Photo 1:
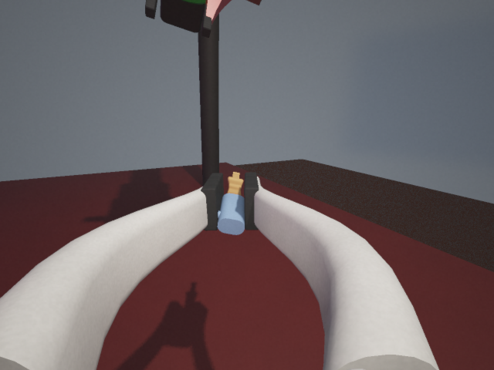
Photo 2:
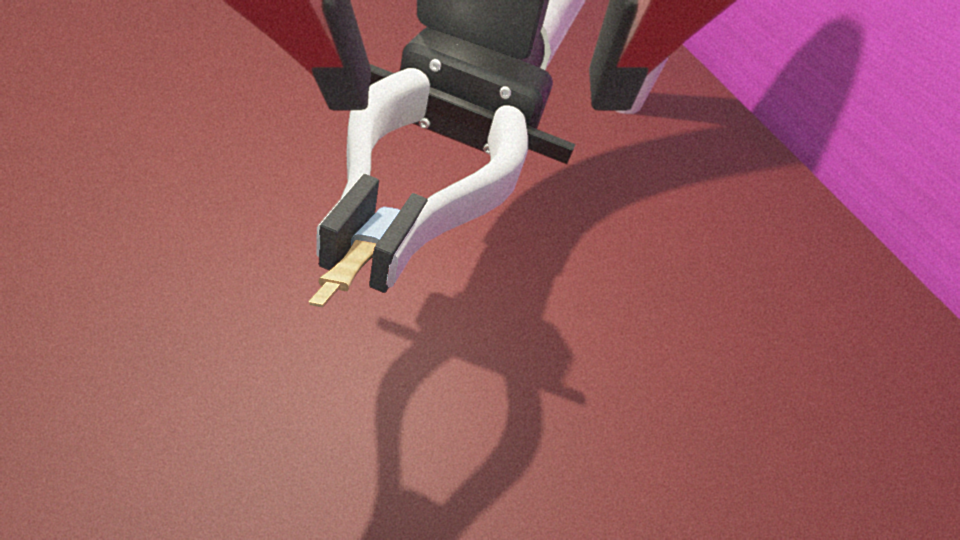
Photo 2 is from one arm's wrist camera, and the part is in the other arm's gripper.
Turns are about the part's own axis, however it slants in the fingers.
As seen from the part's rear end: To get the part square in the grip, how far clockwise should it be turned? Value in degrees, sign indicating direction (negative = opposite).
-14.1
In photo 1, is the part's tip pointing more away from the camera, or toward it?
Away
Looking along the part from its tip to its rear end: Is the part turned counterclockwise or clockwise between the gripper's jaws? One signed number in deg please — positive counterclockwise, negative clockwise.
14.1
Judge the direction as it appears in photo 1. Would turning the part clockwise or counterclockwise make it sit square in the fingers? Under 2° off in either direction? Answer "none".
Counterclockwise
